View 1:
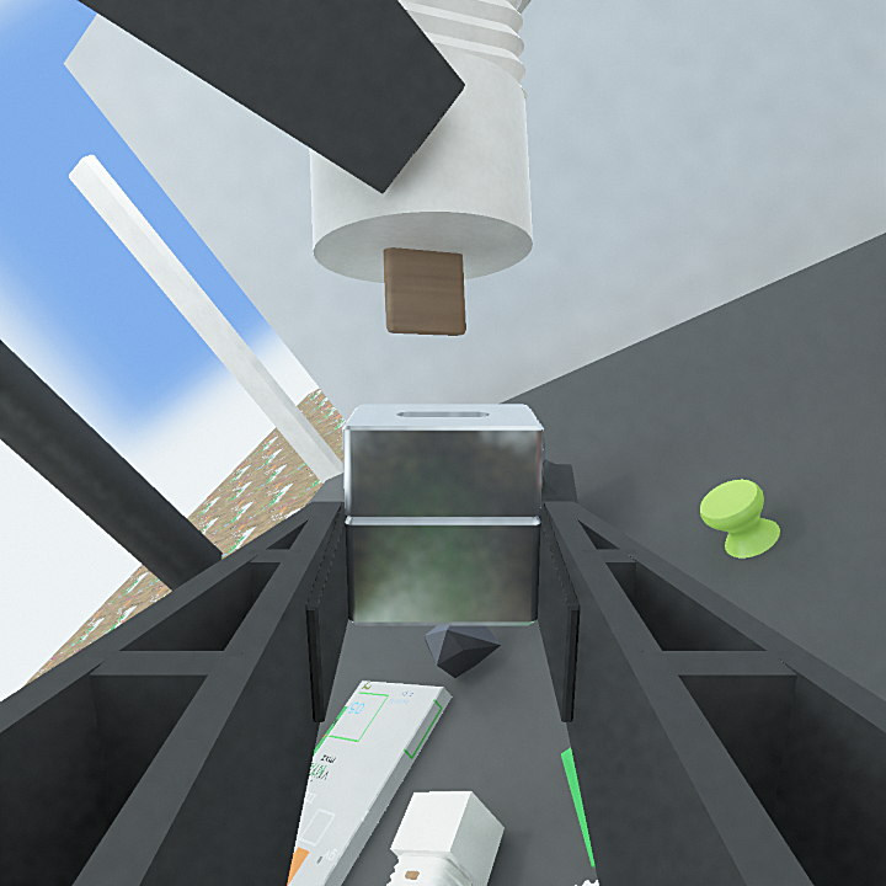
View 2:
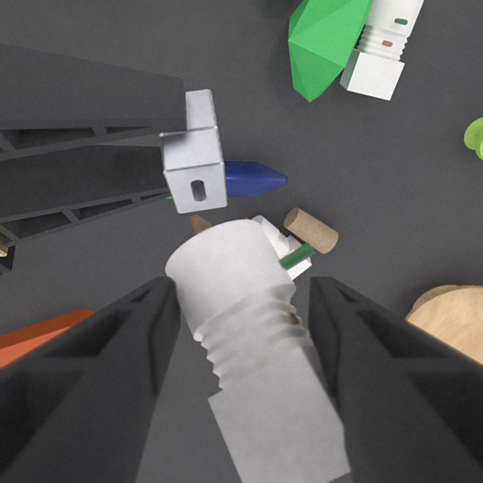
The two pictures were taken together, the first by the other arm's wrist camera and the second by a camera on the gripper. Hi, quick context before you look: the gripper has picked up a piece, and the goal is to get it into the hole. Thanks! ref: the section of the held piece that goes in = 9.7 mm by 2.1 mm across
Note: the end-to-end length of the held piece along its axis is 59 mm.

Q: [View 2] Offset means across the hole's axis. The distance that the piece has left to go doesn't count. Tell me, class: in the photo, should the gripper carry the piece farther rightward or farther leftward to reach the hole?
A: It should carry it farther rightward.
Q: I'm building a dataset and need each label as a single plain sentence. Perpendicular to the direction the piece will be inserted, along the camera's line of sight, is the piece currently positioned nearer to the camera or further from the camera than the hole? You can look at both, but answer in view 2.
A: It is positioned nearer to the camera.
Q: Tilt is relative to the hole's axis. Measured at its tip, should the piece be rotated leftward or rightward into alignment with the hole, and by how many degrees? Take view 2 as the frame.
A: Rightward, 16°
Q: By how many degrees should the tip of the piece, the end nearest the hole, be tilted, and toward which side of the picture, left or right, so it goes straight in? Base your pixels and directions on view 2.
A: 16° to the right
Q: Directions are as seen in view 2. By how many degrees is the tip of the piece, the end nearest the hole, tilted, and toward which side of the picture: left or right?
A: 16° to the left
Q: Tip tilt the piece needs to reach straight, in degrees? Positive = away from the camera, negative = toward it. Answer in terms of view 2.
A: -3°
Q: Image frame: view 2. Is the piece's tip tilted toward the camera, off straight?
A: No.
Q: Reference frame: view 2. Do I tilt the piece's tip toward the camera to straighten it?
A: Yes.
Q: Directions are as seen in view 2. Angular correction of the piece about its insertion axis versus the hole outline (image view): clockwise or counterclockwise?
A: clockwise
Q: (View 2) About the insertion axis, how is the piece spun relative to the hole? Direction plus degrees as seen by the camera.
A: CCW 23°
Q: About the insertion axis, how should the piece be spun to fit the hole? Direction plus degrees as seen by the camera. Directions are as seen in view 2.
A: CW 23°
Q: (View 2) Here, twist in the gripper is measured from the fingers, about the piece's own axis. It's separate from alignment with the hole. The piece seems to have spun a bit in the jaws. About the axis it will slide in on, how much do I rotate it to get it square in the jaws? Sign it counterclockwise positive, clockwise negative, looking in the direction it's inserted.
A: -24°
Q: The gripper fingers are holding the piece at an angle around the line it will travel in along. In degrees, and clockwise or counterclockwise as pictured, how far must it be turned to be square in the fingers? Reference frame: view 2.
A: 24 degrees, clockwise
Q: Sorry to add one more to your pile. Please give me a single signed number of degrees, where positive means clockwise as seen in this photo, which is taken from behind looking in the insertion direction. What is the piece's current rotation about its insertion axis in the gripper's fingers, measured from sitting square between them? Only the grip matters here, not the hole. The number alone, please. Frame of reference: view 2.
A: -24
